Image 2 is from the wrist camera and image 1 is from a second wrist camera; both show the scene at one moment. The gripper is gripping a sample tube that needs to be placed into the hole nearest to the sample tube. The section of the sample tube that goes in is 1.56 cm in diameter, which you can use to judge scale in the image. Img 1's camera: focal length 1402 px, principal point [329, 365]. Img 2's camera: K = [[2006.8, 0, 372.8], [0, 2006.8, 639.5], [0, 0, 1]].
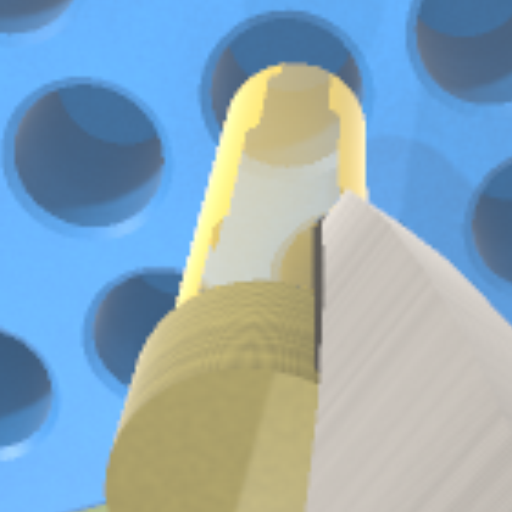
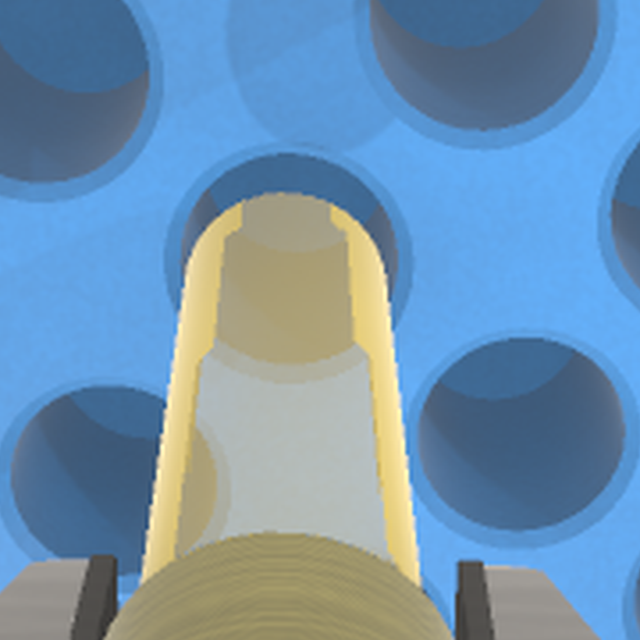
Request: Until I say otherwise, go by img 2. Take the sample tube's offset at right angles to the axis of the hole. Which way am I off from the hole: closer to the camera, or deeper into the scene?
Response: Closer to the camera.

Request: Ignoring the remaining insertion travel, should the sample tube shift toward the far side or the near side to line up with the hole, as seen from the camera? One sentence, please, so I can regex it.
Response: It should shift toward the far side.

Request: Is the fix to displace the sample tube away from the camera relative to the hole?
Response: Yes
